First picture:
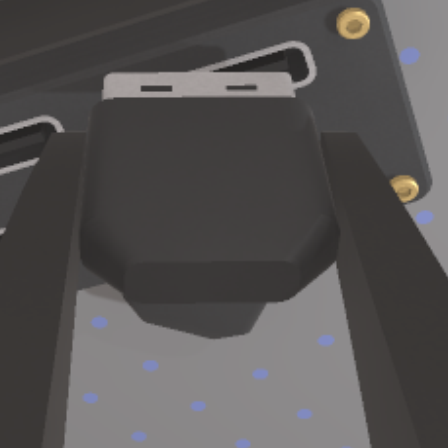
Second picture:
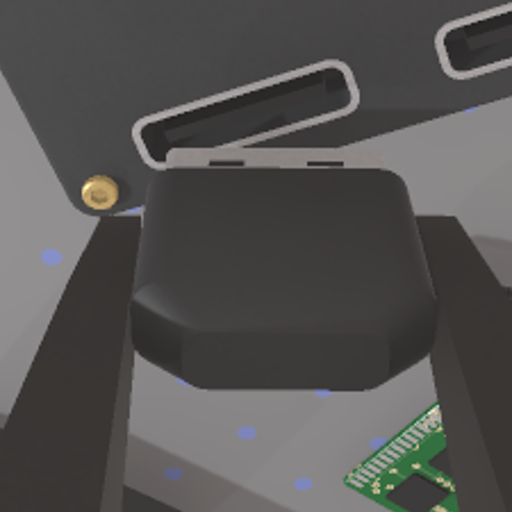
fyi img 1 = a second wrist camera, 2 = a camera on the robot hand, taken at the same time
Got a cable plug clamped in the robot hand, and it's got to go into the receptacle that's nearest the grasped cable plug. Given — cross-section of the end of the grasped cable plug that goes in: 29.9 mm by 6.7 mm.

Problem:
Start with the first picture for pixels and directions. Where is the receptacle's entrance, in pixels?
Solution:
x=219, y=86
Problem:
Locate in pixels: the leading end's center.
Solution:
x=197, y=87
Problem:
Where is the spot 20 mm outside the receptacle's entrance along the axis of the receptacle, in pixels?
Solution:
x=227, y=162
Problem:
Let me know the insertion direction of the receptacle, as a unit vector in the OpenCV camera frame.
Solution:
[0.00, -0.49, 0.87]
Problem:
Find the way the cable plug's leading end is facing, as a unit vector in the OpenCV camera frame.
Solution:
[-0.01, -0.55, 0.84]
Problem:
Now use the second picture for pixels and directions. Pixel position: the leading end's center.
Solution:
x=274, y=168
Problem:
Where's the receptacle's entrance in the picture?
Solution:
x=244, y=116
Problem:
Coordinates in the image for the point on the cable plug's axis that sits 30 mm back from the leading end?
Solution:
x=282, y=305
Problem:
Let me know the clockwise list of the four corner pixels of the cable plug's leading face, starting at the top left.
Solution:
x=165, y=146, x=384, y=147, x=381, y=189, x=167, y=188
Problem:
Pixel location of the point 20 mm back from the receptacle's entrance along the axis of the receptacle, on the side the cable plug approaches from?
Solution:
x=247, y=200
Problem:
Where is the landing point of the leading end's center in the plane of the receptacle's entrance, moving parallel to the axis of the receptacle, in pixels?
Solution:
x=272, y=141
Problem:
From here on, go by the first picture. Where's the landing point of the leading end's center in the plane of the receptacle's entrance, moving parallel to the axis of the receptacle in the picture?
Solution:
x=195, y=65
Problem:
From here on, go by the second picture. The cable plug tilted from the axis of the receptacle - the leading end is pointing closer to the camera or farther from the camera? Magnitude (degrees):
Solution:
Farther, 4 deg
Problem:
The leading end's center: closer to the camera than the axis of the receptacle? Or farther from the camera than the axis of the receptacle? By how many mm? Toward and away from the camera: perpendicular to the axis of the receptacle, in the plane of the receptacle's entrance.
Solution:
Farther, 5 mm
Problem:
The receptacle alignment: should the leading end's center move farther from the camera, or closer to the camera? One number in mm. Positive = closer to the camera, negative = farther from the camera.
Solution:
5
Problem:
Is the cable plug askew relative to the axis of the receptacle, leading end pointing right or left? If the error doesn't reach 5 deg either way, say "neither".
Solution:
neither
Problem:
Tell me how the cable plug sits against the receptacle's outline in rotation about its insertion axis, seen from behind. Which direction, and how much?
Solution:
Clockwise, 20 degrees
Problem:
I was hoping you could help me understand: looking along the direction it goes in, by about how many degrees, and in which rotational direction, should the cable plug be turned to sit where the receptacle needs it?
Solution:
20° counterclockwise
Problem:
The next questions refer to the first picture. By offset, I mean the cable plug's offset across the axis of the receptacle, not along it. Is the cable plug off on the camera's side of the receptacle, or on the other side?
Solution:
the camera's side
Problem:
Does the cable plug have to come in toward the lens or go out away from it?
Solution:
out
